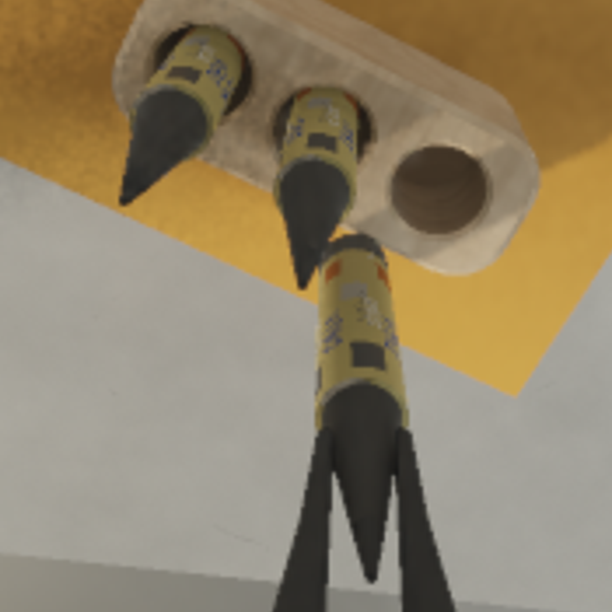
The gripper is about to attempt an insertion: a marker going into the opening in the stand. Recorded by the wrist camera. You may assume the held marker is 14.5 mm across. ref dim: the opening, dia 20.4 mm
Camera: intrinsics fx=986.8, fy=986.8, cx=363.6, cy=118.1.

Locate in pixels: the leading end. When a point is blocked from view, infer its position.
[353, 263]

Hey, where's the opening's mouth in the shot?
[439, 192]

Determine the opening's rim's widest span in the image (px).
97 px

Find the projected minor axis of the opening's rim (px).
90 px

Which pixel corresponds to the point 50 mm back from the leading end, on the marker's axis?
[360, 384]

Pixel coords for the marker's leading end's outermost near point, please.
[350, 236]

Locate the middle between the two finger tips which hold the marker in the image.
[364, 449]

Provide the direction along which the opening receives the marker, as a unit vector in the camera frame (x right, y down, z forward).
[0.00, -0.30, 0.95]

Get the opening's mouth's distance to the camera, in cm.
20.8 cm

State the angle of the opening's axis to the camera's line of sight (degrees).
22.4 deg

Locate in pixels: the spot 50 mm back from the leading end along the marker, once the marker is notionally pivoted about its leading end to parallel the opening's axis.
[349, 399]

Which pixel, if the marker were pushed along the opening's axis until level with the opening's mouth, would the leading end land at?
[353, 259]

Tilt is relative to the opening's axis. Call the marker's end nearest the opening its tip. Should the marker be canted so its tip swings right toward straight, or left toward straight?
Right

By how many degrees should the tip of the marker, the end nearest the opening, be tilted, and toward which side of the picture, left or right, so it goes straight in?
2.3° to the right

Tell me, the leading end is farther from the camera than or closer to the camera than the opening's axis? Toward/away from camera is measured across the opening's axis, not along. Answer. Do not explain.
farther

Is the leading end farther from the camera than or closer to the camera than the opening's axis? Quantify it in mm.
farther, 14.2 mm

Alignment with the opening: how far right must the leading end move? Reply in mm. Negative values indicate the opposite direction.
19.2

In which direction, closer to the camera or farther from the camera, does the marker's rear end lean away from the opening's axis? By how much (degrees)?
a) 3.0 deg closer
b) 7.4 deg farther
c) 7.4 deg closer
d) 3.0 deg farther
a

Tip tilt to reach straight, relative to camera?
3.0° toward the camera.
